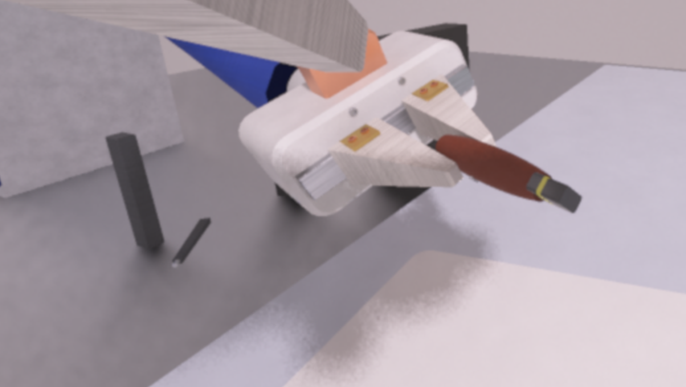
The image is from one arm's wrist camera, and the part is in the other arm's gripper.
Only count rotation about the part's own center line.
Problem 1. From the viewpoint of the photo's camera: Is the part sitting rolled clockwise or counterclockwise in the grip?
Counterclockwise
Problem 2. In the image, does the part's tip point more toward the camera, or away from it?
Toward
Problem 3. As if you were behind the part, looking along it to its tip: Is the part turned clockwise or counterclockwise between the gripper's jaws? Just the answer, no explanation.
Clockwise
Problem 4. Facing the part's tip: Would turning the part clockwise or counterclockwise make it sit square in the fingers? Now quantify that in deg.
Clockwise, 24.3°
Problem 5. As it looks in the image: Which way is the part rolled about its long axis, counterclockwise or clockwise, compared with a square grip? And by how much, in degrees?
Counterclockwise, 24.3°
